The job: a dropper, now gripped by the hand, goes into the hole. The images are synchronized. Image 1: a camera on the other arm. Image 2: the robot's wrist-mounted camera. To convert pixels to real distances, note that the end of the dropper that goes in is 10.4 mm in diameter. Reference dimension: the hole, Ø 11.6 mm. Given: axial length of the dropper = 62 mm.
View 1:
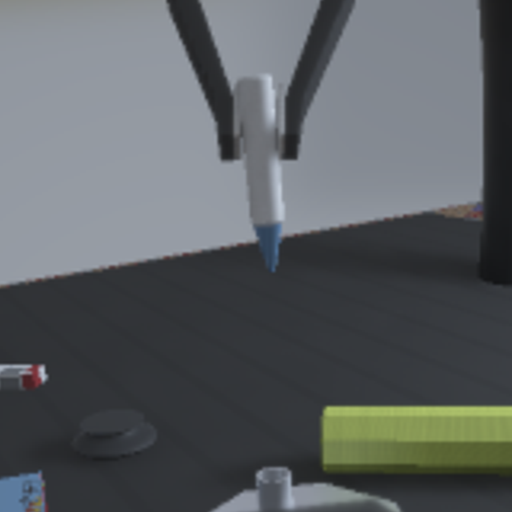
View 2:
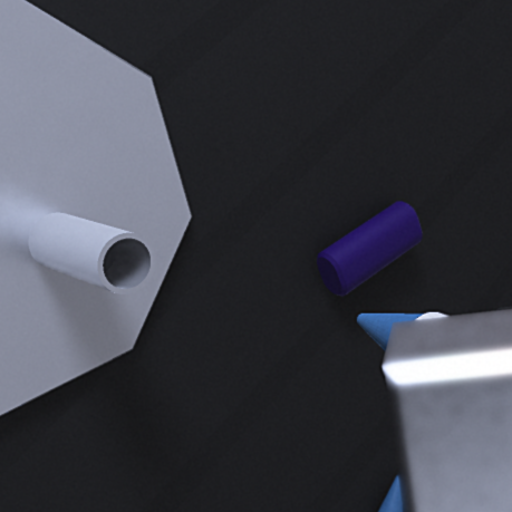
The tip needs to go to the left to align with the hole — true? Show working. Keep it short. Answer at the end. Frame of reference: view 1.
Tip at [272, 271], hole at [273, 474]
Gap along the axis ≈ 81.0 mm
Pushed straight in, it lands at [282, 474]
Its miss has a component of 8.5 px to the right
Scale that way ≈ 2.48 px/mm
Offset = 8.5 / 2.48 = 3.4 mm
So: yes

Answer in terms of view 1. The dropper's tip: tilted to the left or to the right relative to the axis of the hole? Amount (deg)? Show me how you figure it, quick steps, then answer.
Tip at [272, 271]
50 mm back along its center line: [257, 118]
If it were straight, that would be at [264, 118]
The difference has a component of 6.7 px to the left
At about 3.02 px/mm, that's 6.7 / 3.02 = 2.2 mm
Its rear end leans asin(2.2 / 50) = 3° that way, so its tip points to the right
So: right, 3°

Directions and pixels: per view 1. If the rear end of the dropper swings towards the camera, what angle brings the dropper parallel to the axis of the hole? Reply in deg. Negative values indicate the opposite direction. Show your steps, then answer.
If it were straight, the dropper would be seen about 77° from end-on
It's seen about 81° from end-on
Its rear end leans 81 - 77 = 4° further from the camera, so its tip points nearer to the camera
So: 4
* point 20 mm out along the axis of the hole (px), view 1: [271, 428]
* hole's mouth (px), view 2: [127, 263]
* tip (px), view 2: [361, 319]
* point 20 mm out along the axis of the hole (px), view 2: [173, 278]
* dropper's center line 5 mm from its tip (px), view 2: [379, 326]
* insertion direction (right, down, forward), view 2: [-0.72, -0.16, 0.67]
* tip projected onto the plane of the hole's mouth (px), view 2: [127, 248]

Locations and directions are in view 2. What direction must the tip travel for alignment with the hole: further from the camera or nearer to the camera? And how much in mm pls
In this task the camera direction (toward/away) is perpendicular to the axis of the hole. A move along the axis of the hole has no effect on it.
further, 1.1 mm

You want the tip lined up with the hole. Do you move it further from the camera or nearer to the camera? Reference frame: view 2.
further

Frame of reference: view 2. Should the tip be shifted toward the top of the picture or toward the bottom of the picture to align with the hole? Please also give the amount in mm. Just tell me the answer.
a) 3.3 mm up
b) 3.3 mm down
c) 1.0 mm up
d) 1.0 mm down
b

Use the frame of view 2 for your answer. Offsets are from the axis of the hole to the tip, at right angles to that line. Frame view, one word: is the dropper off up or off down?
up

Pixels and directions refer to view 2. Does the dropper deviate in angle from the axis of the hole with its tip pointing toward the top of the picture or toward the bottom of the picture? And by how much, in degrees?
up, 4°

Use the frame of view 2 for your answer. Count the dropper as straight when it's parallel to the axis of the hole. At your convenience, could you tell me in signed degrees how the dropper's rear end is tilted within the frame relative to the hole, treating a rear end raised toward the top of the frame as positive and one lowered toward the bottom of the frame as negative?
-4°
